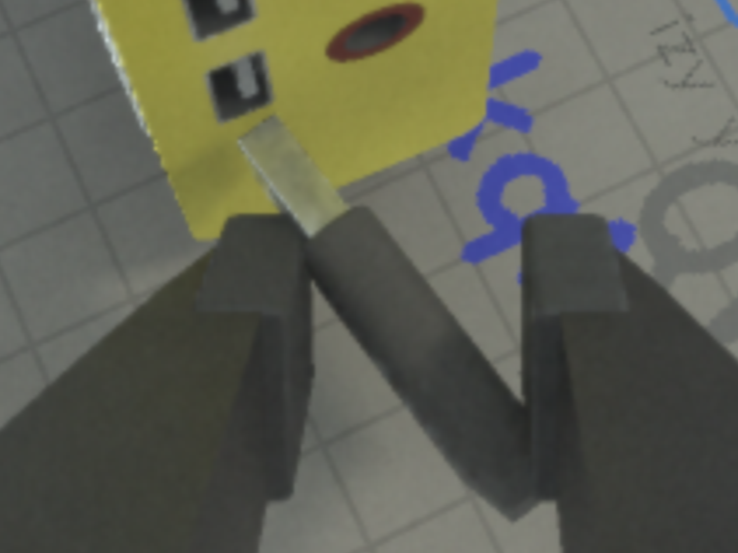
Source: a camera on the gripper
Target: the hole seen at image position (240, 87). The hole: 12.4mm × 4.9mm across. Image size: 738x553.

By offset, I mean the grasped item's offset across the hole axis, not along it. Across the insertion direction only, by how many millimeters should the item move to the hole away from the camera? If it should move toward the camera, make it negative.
-10 mm
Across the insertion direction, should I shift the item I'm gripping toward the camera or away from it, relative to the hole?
I should shift it toward the camera.
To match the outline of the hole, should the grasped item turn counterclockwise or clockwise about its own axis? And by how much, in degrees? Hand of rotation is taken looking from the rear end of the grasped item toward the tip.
clockwise, 4°
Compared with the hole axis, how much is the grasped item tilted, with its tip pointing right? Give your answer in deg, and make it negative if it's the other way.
-13
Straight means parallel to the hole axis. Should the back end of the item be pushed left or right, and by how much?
Left, 13°
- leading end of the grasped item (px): [264, 146]
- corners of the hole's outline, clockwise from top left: [207, 72], [260, 50], [271, 102], [221, 122]
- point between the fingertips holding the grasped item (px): [416, 300]
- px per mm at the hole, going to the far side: 4.2
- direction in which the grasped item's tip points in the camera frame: [-0.60, -0.75, 0.28]
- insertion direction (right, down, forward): [-0.41, -0.86, 0.30]
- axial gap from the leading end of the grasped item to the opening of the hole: 2 mm
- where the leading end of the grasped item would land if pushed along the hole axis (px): [254, 124]
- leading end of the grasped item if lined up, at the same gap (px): [250, 111]
